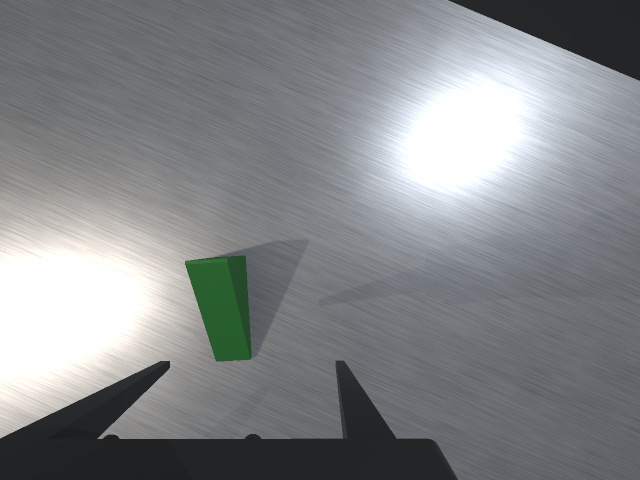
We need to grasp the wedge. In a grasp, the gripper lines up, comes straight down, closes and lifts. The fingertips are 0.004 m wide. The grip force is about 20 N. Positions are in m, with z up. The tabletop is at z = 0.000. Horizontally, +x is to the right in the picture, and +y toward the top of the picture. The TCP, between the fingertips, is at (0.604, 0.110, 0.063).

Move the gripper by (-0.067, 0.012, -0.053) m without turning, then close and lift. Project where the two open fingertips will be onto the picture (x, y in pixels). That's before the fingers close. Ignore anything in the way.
(115, 311) and (233, 310)

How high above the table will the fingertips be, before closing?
0.010 m

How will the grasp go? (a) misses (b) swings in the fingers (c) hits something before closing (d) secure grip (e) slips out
c
